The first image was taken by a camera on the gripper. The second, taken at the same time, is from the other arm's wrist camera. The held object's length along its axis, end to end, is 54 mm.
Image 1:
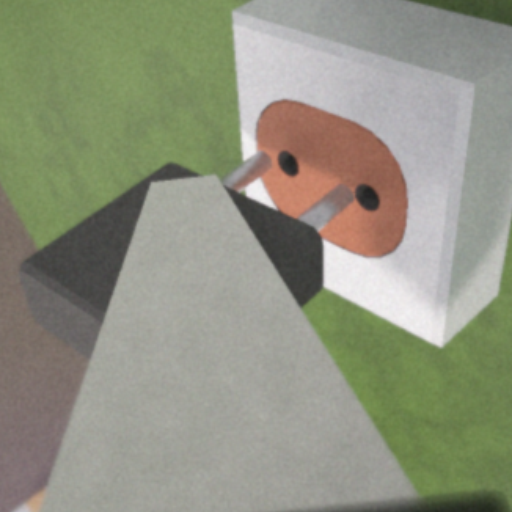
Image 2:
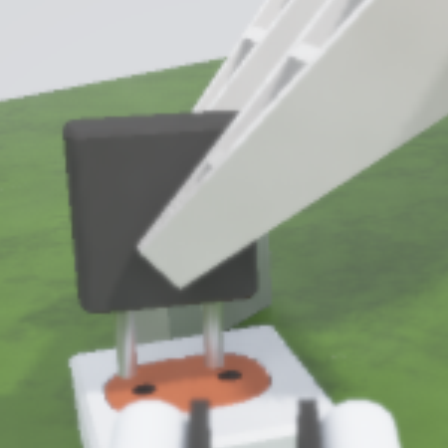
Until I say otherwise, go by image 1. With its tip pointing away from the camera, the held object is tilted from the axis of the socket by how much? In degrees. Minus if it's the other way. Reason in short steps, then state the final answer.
If it were straight, the held object would be seen about 51° from end-on
It's seen about 50° from end-on
Its back end leans 51 - 50 = 1° toward the camera, so its tip points away from the camera
Answer: 1

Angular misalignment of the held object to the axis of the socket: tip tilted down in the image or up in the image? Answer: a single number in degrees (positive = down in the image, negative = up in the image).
-2

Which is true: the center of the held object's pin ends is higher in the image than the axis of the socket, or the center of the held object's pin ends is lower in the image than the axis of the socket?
Higher

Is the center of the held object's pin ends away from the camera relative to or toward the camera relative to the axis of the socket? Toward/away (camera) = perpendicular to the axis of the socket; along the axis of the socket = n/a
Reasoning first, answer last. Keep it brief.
Image 1: tip at (304, 175), socket at (326, 180)
Image 2: tip at (171, 370), socket at (187, 382)
Let g be the gap along the axis, d the offset away from image 1's camera, and s the offset downward in image 1
s ≈ -3.1 mm
In image 1 it looks 2.8 mm out along the axis: 0.77 g + 0.64 d + 0.01 s = 2.8
In image 2 it looks 2.9 mm out along the axis: 0.91 g - 0.34 d - 0.24 s = 2.9
Solving: g = 2.8 mm, d = 1.1 mm
Answer: Away

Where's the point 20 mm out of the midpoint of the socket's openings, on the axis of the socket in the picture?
(254, 231)

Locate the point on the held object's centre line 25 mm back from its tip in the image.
(215, 244)

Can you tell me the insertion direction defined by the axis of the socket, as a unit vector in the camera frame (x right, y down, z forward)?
[0.72, -0.52, 0.45]

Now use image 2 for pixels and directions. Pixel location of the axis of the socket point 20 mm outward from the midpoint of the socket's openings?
(179, 297)

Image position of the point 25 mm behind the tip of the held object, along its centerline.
(165, 261)

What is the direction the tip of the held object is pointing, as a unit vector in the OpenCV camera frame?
[0.02, 0.92, 0.40]

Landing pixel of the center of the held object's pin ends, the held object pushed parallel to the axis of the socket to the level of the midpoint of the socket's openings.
(172, 382)

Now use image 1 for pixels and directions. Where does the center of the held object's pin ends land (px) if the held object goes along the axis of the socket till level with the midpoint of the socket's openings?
(314, 168)

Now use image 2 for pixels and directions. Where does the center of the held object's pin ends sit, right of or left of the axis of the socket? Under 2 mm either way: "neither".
Left
